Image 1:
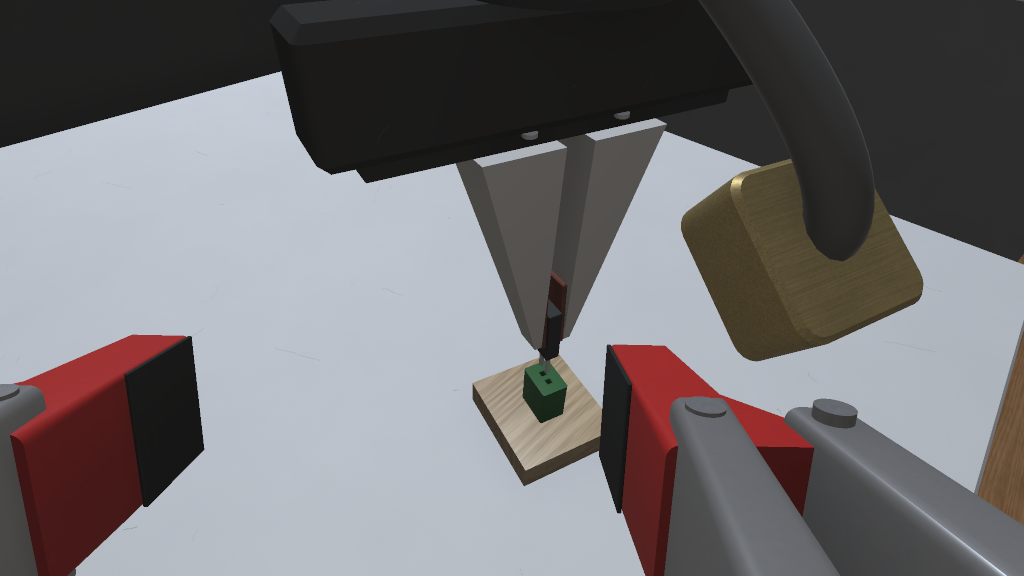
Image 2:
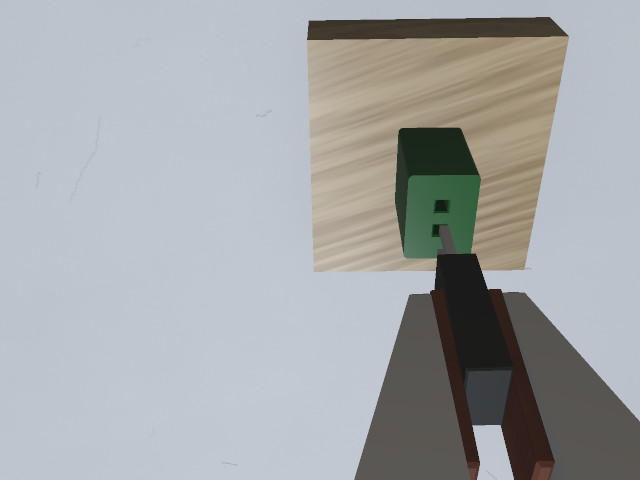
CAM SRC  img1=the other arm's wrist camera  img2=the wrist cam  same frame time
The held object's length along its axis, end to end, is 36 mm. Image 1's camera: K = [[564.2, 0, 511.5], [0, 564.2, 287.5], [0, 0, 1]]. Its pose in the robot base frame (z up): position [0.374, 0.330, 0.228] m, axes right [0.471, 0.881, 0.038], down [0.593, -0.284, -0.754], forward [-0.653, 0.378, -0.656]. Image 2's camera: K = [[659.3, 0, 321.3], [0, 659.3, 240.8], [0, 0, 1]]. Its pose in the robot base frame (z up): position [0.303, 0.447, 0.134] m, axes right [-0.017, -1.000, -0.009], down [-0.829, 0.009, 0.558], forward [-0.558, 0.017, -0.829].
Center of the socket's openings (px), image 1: (545, 377)
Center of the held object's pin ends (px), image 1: (544, 368)
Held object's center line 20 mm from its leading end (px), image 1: (546, 336)
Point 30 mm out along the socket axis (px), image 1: (551, 330)
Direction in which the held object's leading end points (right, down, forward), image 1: [-0.02, 0.76, 0.65]
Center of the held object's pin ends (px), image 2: (442, 240)
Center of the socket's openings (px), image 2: (440, 218)
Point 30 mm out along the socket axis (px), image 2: (470, 329)
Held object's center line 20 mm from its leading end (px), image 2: (463, 315)
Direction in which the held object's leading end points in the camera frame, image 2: [-0.01, -0.57, 0.82]
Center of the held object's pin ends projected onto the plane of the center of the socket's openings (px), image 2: (439, 228)
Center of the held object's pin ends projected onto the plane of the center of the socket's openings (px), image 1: (543, 374)
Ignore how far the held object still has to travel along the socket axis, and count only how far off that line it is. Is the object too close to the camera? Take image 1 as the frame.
No.
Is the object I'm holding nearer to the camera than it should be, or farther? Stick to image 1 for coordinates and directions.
It's farther than it should be.
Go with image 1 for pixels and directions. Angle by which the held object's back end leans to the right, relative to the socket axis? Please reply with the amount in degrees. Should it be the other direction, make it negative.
-1
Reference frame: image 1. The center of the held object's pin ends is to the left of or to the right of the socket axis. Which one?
Left
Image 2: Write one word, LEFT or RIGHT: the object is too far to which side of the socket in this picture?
LEFT
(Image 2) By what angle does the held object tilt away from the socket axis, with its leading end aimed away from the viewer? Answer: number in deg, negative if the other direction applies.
-1
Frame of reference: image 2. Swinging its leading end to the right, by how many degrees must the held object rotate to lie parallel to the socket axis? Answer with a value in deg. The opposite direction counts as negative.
1
